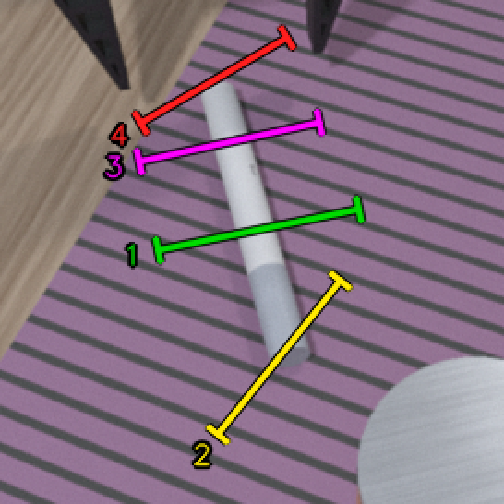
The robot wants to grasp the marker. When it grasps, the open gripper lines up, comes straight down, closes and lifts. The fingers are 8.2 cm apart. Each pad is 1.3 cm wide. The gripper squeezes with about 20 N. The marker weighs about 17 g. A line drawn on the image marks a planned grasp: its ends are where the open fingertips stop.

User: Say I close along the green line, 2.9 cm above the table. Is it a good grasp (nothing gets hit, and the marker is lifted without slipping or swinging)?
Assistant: No.
